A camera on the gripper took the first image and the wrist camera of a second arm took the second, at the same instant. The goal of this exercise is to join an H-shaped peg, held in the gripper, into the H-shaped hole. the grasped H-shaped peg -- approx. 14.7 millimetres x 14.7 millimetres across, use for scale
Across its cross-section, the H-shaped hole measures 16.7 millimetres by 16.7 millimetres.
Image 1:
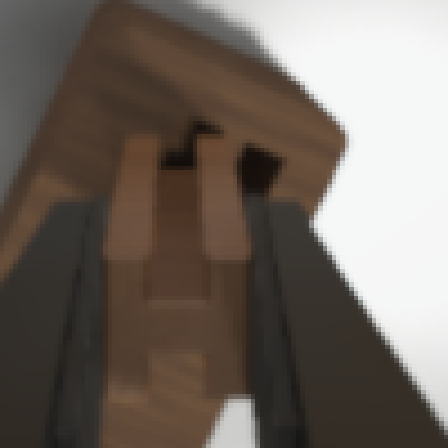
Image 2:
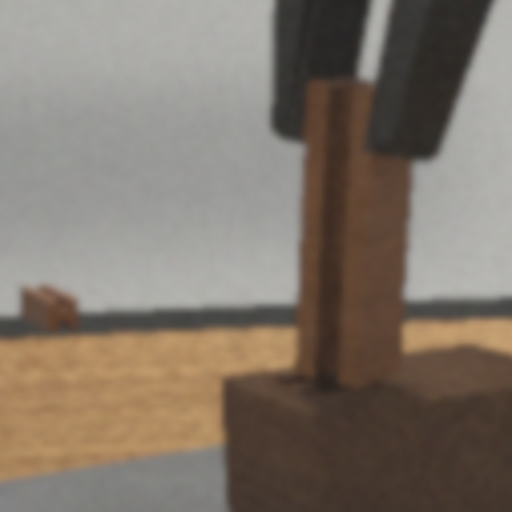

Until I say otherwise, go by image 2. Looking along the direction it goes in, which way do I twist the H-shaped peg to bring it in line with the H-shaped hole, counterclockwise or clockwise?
Twist it 25° clockwise.

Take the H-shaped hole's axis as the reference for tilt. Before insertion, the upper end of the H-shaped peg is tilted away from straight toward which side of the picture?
Right

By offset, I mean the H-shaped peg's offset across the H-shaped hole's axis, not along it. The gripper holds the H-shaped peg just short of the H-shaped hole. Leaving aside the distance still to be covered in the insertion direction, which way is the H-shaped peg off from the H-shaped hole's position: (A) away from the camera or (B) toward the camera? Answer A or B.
B

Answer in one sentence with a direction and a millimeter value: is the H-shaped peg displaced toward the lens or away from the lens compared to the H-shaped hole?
It is displaced 3.7 mm toward the lens.

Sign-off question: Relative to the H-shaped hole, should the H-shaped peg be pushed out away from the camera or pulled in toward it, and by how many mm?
Out away from the camera, 3.7 mm

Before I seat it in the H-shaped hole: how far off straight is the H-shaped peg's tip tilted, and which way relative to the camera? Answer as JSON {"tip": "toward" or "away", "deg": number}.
{"tip": "away", "deg": 6}

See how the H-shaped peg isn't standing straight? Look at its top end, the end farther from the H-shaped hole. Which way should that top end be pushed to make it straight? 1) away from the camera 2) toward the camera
1

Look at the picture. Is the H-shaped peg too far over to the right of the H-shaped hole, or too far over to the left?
right
